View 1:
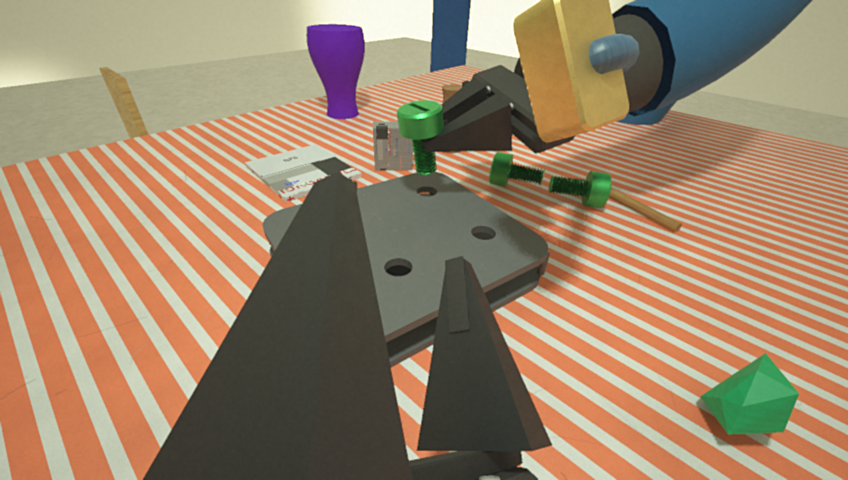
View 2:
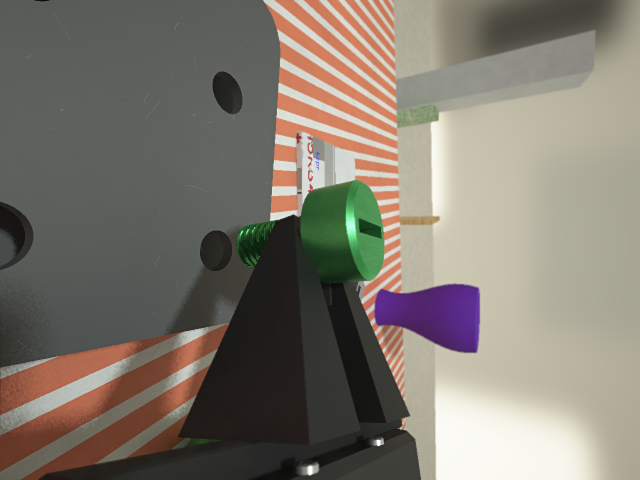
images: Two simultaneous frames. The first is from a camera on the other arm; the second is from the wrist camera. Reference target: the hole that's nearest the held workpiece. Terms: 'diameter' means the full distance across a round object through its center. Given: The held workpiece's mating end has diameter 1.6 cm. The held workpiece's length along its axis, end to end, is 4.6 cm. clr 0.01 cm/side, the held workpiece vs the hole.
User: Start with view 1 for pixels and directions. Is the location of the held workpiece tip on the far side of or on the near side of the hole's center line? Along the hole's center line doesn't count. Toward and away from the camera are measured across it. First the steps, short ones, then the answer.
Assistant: View 1: tip at (426, 170), hole at (426, 191)
View 2: tip at (250, 246), hole at (216, 250)
Let g be the gap along the axis, d the offset away from view 1's camera, and s the offset to the right in view 1
s ≈ -1.0 mm
In view 1 it looks 15.2 mm out along the axis: 0.88 g + 0.48 d = 15.2
In view 2 it looks -2.1 mm across the axis (down is positive): 0.6 d + 0.8 s = -2.1
Solving: g = 18.5 mm, d = -2.2 mm
Answer: near side
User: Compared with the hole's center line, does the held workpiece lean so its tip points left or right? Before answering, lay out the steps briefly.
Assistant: Tip at (426, 170)
30 mm back along its center line: (421, 130)
If it were straight, that would be at (428, 130)
The difference has a component of 6.2 px left
At about 1.46 px/mm, that's 6.2 / 1.46 = 4.2 mm
Its tail end leans asin(4.2 / 30) = 8° that way, so its tip points right
Answer: right
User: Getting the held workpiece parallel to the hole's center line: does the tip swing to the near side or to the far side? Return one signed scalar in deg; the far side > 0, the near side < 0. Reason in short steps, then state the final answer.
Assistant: Tip at (426, 170)
30 mm back along its center line: (421, 130)
If it were straight, that would be at (428, 130)
The difference has a component of 0.7 px to the near side
At about 0.52 px/mm, that's 0.7 / 0.52 = 1.3 mm
Its tail end leans asin(1.3 / 30) = 2° that way, so its tip points to the far side
Answer: -2
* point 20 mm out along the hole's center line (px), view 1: (427, 167)
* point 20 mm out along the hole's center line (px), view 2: (254, 252)
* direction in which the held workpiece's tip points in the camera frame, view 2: [-0.88, 0.12, 0.45]
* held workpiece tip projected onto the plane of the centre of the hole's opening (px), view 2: (214, 245)
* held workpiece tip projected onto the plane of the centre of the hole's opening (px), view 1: (425, 192)
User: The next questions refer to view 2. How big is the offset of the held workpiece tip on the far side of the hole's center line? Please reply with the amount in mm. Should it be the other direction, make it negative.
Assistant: -1.2
